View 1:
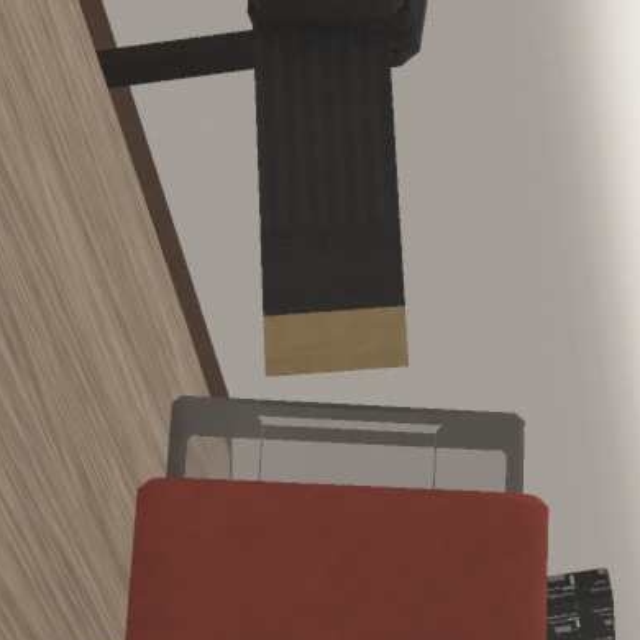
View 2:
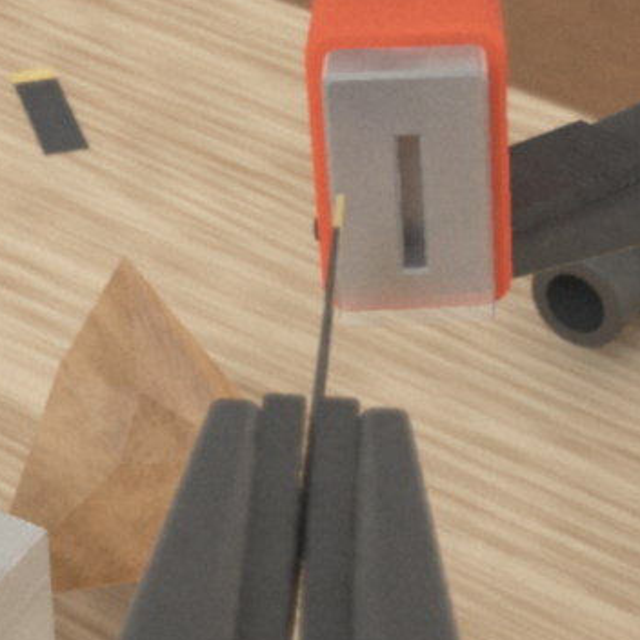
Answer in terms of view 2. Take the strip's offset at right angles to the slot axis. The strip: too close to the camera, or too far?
Too far
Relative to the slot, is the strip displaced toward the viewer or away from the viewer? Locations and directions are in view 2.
Away from the viewer
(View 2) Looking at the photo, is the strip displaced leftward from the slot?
Yes
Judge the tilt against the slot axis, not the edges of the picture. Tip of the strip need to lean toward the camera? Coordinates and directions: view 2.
No
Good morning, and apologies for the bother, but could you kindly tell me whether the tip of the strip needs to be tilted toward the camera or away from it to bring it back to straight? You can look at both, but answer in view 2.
Away
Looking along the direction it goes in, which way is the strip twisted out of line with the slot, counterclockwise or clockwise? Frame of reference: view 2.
It's twisted 8° clockwise out of line.
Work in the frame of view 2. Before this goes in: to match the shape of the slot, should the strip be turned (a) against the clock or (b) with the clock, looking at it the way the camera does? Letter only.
a
